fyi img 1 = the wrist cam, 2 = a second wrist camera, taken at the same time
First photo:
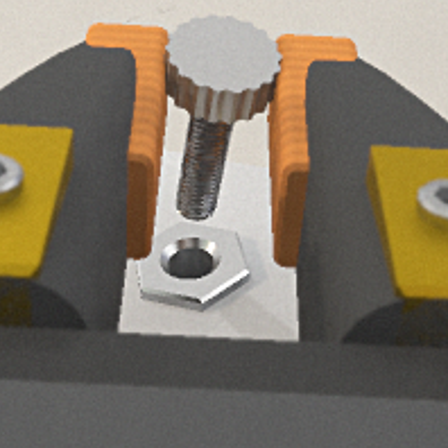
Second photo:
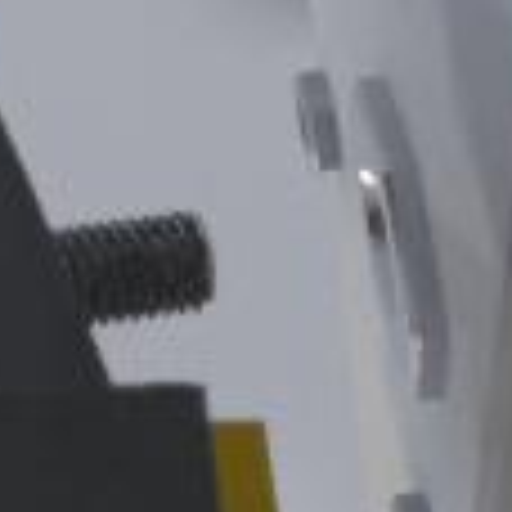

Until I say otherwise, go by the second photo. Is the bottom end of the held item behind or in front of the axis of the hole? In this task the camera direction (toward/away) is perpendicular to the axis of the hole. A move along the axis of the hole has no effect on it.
in front
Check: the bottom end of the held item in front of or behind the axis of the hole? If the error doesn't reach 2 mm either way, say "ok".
ok
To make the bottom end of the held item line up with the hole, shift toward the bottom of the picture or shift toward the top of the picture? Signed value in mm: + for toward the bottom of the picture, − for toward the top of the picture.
0.3
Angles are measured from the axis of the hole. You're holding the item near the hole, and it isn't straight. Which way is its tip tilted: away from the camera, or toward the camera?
away
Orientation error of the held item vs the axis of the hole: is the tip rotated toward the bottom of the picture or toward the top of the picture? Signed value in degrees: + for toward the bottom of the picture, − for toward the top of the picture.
1
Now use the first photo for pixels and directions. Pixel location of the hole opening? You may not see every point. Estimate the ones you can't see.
[190, 258]
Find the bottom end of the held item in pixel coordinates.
[195, 206]
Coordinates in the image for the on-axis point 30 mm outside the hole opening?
[170, 51]
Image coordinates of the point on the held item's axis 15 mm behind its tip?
[212, 116]
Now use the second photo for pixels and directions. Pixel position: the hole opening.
[378, 239]
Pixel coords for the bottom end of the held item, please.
[200, 260]
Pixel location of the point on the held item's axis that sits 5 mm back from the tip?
[102, 273]
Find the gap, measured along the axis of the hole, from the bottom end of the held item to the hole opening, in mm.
8.9
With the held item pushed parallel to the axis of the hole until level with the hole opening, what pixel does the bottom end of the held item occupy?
[380, 232]
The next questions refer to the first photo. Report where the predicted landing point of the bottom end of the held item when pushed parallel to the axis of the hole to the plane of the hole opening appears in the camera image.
[200, 261]
